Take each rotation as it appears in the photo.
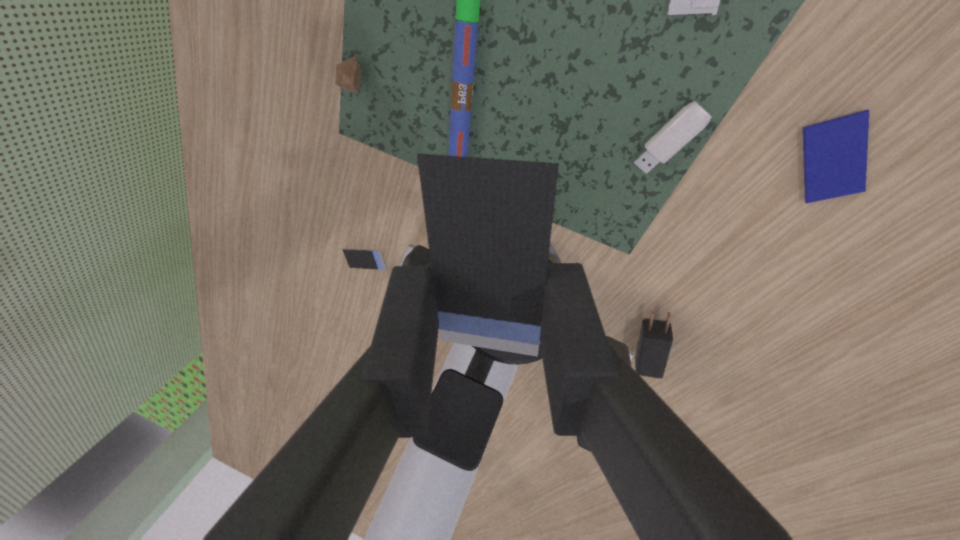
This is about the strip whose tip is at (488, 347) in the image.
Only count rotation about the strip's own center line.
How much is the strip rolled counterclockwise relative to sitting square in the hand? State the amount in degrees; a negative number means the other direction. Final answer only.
-13
